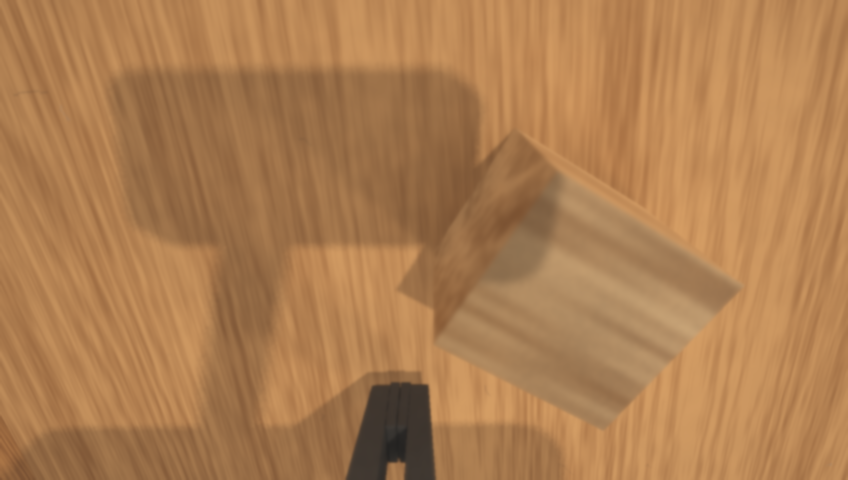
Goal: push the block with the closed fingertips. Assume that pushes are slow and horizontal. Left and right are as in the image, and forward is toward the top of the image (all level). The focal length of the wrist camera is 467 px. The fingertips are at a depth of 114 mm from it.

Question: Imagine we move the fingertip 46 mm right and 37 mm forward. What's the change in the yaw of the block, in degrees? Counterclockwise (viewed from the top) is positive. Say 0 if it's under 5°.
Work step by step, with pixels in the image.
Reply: The push goes from (401, 398) to (613, 264).
In the image, it goes mostly right.
The center of mass is at (555, 265). Projected to the push's height, it's at (542, 241).
The push's line passes below the center of mass.
Pushing right, below the center of mass, turns it counterclockwise.
Answer: 49

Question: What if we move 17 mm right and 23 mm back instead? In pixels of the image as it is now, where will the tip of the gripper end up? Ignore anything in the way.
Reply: (467, 468)

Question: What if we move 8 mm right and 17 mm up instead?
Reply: (432, 455)
